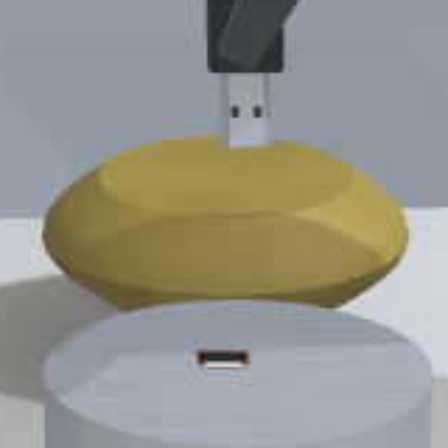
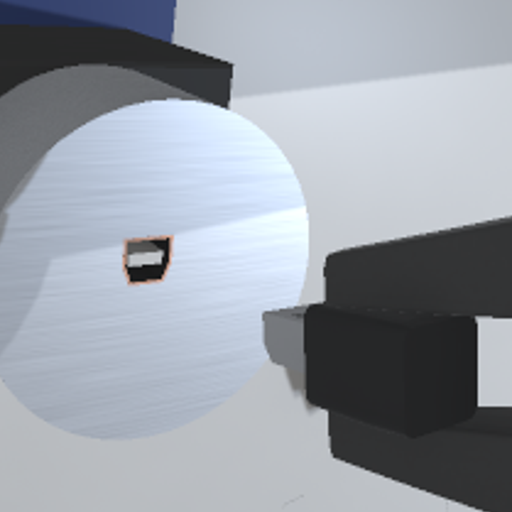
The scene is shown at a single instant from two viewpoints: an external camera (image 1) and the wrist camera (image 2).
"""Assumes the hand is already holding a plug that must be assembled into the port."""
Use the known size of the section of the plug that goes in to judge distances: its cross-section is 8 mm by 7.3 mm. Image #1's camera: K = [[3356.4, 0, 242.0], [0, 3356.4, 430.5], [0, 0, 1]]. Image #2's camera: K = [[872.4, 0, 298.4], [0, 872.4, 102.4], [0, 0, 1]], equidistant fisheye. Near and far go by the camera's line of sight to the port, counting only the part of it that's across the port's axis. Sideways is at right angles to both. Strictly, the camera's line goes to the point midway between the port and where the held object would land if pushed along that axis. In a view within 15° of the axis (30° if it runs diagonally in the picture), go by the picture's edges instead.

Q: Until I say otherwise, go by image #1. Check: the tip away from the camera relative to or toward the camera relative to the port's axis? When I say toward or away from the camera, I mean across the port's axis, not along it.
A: away

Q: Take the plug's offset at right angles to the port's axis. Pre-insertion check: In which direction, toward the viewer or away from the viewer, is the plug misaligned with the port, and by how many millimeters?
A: Away from the viewer, 2.5 mm

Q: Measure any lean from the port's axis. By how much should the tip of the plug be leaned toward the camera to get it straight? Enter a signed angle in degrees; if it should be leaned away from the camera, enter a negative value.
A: -15°

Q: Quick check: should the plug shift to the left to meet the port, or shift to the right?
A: It should shift to the left.
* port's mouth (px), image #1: [223, 360]
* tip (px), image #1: [246, 146]
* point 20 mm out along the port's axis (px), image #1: [224, 245]
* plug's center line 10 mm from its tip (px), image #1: [245, 84]
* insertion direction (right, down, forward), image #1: [-0.01, 0.92, 0.39]
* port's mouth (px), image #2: [147, 260]
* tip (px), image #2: [286, 333]
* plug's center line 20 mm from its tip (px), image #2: [381, 359]
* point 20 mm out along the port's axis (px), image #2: [205, 307]
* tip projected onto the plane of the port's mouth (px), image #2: [167, 245]
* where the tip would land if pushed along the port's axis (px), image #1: [244, 354]

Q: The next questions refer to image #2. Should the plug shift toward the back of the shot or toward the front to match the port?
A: Toward the front

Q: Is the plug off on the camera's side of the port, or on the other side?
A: the other side

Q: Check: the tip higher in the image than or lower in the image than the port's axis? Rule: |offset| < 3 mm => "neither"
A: higher
